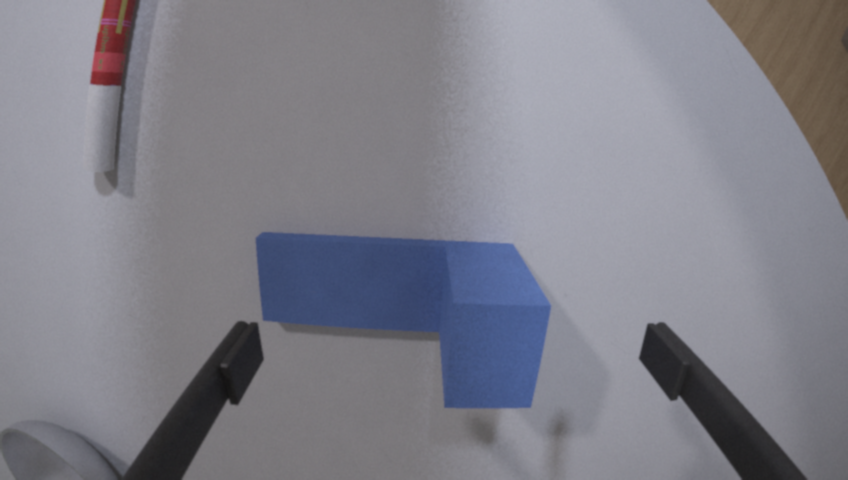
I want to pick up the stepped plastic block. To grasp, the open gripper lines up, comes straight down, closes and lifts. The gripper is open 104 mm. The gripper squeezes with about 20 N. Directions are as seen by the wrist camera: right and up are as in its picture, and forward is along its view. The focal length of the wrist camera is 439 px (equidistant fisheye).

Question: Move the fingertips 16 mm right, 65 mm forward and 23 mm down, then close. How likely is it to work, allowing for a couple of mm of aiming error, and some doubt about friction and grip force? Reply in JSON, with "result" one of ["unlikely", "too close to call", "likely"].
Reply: {"result": "too close to call"}
